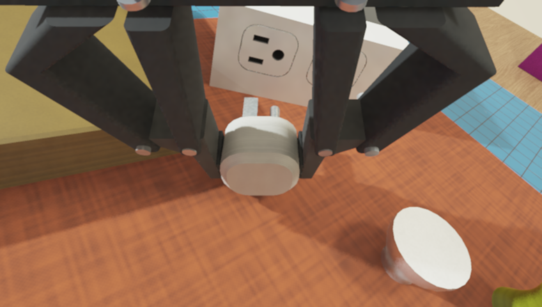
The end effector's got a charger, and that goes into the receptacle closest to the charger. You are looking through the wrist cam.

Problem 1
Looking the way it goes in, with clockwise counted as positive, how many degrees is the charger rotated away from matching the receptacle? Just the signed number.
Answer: -15
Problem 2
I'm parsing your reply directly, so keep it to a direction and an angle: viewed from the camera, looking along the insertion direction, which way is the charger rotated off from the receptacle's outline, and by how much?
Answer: counterclockwise 15°
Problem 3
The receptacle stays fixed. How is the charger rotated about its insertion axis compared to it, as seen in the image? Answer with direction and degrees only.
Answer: counterclockwise 15 degrees
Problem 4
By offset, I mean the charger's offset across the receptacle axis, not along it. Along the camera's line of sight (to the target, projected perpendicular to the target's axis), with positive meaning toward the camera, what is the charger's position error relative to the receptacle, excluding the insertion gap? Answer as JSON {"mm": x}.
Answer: {"mm": -10.1}
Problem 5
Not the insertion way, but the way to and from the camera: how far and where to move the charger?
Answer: 10.1 mm closer to the camera
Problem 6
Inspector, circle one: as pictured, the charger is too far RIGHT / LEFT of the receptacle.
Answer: Left
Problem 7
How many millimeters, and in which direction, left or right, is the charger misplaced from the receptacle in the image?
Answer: 1.7 mm, left
